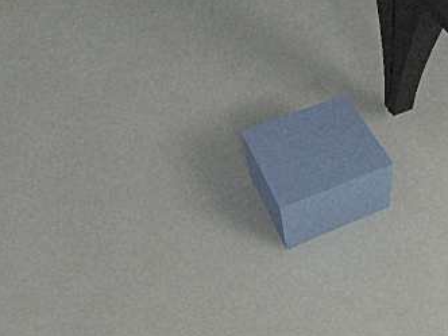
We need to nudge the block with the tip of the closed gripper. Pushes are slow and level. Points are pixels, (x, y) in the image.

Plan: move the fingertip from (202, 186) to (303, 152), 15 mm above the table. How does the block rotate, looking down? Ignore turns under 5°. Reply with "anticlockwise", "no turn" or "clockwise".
clockwise
